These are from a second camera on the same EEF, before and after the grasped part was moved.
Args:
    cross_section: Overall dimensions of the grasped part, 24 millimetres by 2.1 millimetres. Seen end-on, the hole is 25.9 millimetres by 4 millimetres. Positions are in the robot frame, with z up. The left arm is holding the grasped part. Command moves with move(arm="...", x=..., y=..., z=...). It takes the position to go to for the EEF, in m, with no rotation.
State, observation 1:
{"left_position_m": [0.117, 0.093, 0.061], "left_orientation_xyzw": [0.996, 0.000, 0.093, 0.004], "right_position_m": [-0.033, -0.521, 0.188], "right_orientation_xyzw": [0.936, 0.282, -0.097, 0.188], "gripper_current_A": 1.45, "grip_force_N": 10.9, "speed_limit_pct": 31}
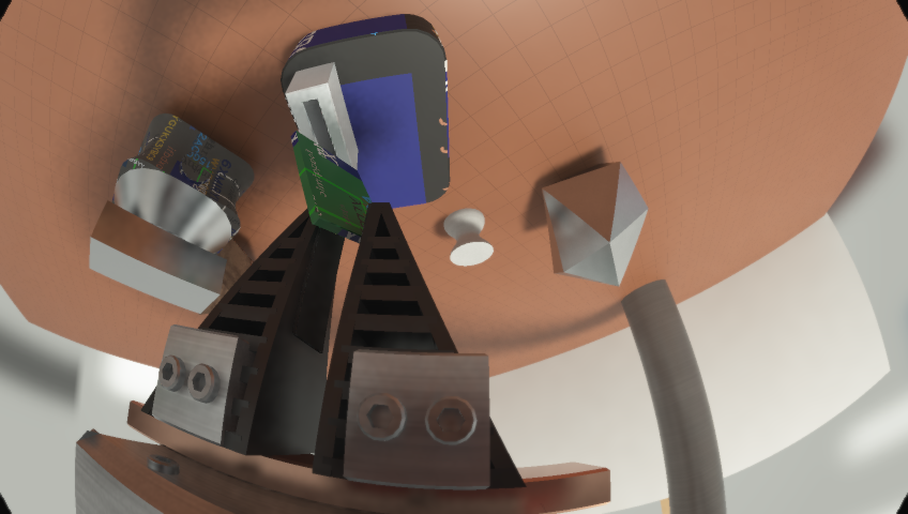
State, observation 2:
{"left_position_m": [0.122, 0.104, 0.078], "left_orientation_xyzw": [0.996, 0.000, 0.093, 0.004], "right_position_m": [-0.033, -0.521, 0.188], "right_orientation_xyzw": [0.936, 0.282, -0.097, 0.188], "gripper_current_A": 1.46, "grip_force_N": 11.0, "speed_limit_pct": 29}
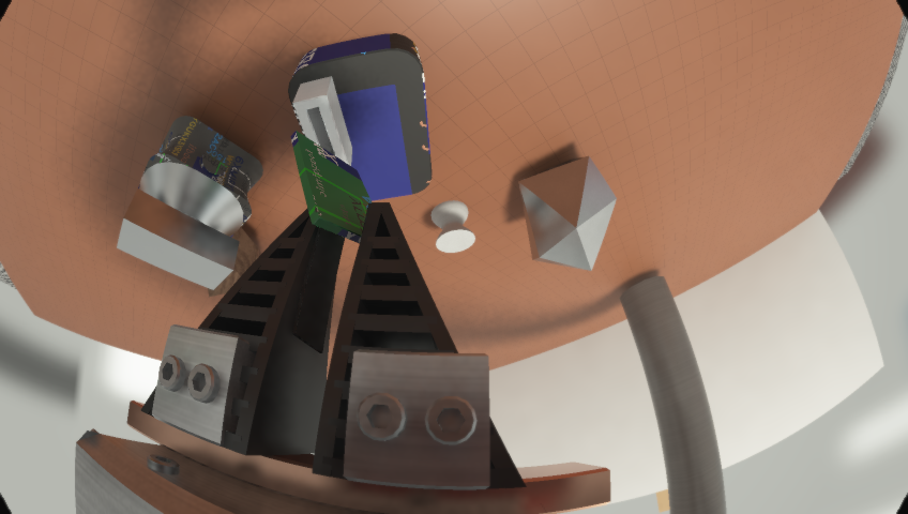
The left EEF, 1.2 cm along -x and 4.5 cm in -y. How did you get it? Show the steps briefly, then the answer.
Now at [0.122, 0.104, 0.078]
Move by [-0.012, -0.045, 0.000]
x: 0.122 - 0.012 = 0.110
y: 0.104 - 0.045 = 0.059
z: 0.078 + 0.000 = 0.078
=> move(arm="left", x=0.110, y=0.059, z=0.078)
